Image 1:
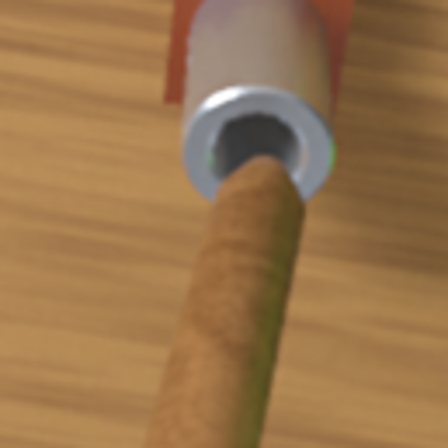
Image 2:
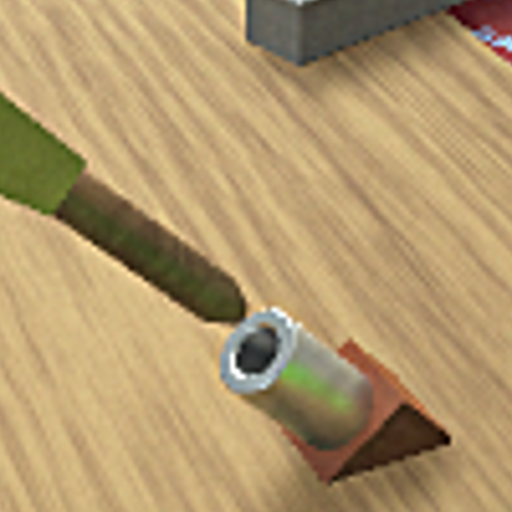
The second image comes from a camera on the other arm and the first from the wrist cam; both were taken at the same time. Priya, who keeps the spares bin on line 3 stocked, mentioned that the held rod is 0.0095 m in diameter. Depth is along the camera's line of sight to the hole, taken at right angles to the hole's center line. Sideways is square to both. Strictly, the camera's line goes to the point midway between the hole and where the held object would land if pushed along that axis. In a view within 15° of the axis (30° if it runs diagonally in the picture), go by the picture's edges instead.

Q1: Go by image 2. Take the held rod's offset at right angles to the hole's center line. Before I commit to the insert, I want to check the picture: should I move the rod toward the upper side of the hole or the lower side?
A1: Move it toward the lower side in the picture.

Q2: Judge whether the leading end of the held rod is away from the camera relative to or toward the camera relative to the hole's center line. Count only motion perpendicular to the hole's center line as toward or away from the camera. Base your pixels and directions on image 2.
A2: toward

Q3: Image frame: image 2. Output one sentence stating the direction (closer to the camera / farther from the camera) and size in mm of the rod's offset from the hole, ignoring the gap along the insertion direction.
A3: The rod is 1.2 mm closer to the camera.

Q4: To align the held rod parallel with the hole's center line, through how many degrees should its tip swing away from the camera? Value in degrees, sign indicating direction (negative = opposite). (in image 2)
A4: +8

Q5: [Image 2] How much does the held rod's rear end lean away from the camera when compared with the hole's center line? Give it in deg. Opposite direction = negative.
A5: +8

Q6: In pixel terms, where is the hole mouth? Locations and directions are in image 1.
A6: [257, 154]

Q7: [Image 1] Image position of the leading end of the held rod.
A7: [267, 176]

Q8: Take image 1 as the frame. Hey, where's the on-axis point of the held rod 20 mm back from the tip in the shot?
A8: [237, 298]

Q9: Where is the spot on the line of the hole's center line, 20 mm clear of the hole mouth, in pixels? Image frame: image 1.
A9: [256, 266]

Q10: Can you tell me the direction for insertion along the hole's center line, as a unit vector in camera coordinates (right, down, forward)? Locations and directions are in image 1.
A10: [-0.01, -0.46, 0.89]

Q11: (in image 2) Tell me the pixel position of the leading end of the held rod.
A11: [238, 314]

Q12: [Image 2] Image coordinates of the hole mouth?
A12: [255, 351]

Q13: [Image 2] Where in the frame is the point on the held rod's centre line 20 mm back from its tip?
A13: [159, 256]

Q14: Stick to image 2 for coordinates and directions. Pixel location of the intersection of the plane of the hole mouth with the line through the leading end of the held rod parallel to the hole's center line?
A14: [270, 337]

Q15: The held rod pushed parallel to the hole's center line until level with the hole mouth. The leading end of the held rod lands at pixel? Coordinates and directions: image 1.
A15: [267, 126]
